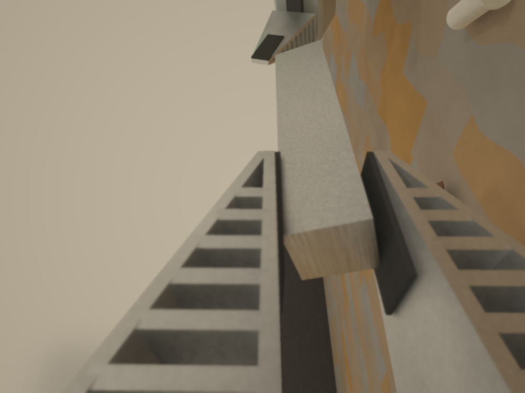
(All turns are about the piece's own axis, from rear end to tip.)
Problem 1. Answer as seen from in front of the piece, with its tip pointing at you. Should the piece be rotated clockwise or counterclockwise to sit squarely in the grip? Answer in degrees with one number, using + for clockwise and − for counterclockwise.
-18
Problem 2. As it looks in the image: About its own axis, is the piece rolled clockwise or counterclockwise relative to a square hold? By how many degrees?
counterclockwise, 18°
